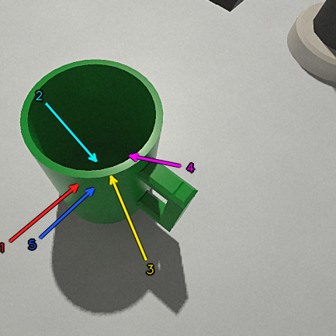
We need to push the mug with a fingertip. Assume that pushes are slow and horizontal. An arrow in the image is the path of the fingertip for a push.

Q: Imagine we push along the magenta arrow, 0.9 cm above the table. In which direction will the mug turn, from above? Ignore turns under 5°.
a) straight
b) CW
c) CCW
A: c
